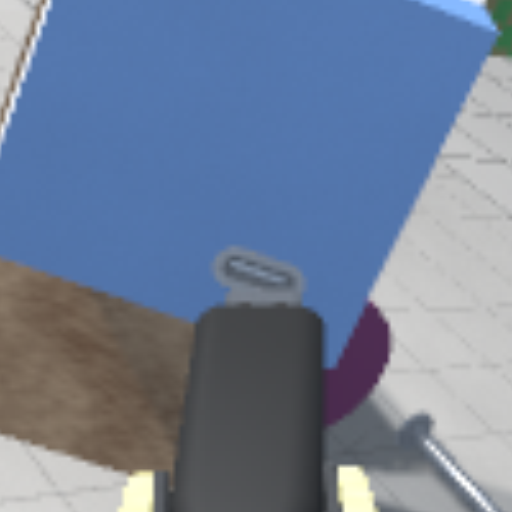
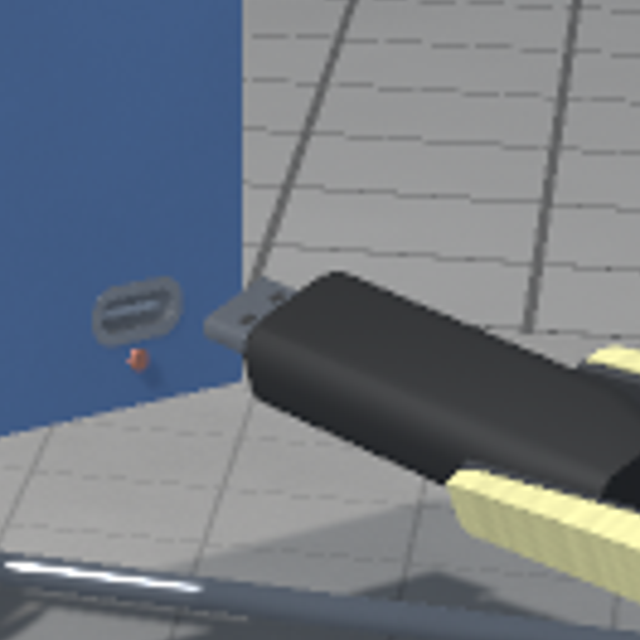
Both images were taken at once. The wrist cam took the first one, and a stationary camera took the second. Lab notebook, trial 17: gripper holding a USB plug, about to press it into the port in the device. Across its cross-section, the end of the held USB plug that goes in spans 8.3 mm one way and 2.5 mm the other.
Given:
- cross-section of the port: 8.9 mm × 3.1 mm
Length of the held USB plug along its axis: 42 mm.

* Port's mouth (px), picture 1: [258, 275]
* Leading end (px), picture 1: [263, 298]
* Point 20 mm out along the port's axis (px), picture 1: [264, 363]
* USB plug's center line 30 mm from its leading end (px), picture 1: [248, 482]
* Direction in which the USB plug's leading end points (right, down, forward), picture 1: [0.05, -0.51, 0.86]
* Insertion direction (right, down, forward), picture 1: [-0.02, -0.42, 0.91]
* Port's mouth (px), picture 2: [137, 311]
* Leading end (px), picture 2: [235, 307]
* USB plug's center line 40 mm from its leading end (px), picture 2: [621, 477]
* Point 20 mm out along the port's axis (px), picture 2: [320, 362]
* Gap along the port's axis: 12.0 mm
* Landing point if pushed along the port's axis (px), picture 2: [128, 277]
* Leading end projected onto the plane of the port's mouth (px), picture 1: [260, 249]

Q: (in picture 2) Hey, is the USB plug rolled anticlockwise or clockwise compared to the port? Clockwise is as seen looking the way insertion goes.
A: Anticlockwise

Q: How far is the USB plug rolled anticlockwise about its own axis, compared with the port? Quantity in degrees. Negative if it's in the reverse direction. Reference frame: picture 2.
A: 24

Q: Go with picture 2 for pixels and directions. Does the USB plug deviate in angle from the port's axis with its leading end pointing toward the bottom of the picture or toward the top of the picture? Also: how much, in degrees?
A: Up, 7 degrees

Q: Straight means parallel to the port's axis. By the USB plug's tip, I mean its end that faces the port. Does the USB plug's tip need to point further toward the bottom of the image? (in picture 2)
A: Yes

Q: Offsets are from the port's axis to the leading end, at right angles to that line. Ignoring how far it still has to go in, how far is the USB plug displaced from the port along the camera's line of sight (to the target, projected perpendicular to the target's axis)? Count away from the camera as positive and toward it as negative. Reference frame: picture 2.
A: -2.1 mm

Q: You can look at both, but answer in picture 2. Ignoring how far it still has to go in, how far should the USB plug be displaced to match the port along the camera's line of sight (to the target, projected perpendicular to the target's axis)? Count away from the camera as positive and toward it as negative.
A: +2.1 mm

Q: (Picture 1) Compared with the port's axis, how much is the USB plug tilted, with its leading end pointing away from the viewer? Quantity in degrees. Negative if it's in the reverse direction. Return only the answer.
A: -5

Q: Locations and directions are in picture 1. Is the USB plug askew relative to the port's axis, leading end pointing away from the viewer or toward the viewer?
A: Toward

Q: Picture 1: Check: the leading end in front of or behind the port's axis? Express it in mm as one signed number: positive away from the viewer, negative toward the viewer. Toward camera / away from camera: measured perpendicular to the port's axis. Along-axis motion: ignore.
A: -3.4

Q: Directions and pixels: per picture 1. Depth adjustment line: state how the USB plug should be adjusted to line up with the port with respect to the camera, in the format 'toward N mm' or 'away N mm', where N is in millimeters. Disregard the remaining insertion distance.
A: away 3.4 mm
